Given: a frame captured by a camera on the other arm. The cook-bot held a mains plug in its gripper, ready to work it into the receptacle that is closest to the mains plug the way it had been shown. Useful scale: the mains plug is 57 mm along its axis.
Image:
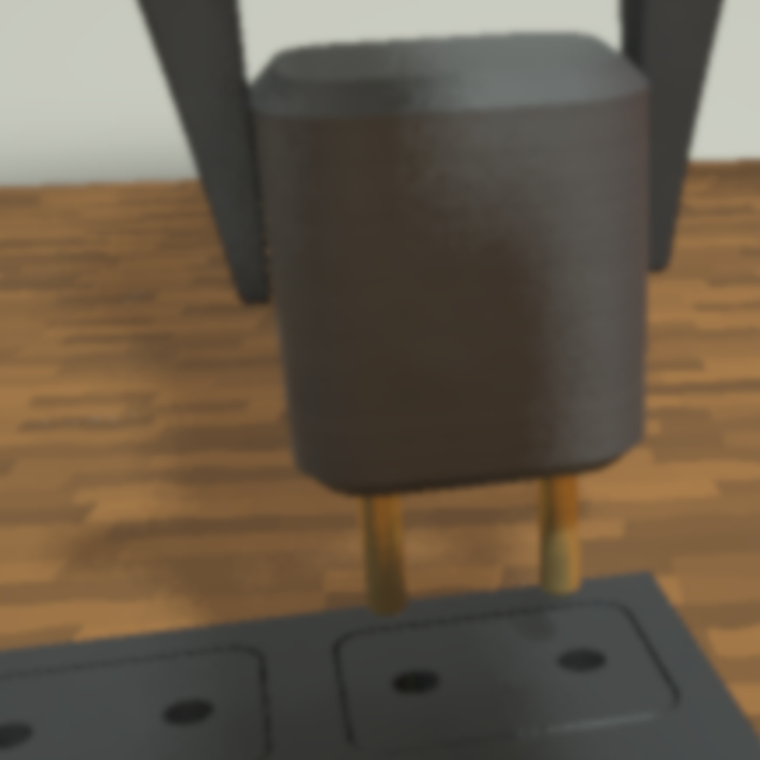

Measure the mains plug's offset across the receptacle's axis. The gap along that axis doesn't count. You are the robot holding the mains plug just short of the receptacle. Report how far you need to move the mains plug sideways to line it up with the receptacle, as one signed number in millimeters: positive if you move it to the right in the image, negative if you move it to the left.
+2 mm

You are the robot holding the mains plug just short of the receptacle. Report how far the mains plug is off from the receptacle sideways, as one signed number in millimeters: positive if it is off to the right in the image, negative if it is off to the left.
-2 mm

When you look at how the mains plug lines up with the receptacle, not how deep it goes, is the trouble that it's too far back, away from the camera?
No

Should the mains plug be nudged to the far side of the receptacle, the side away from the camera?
Yes

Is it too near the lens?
Yes

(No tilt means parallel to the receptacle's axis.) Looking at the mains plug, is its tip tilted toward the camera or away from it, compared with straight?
away

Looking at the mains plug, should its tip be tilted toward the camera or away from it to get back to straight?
toward
